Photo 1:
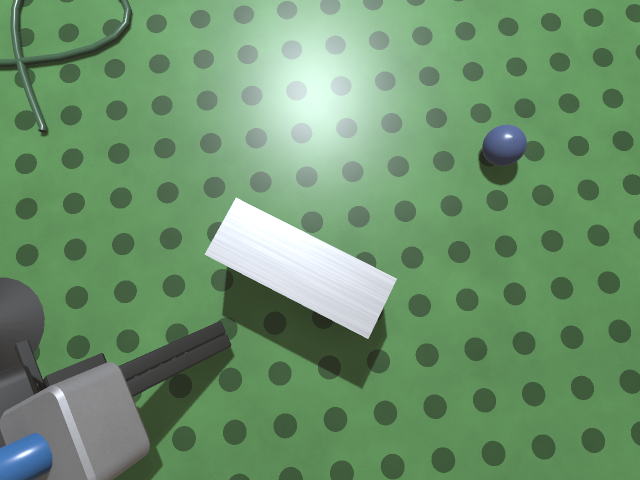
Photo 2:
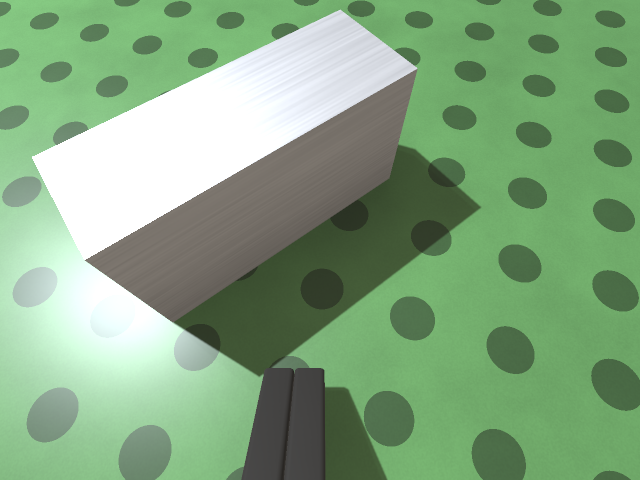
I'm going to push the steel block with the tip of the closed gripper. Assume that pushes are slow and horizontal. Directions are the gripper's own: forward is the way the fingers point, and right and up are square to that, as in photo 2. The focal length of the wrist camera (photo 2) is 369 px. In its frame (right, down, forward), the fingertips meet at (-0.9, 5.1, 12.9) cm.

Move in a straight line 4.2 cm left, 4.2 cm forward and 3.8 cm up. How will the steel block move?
It slides, and turns clockwise by about 25° (seen from above).
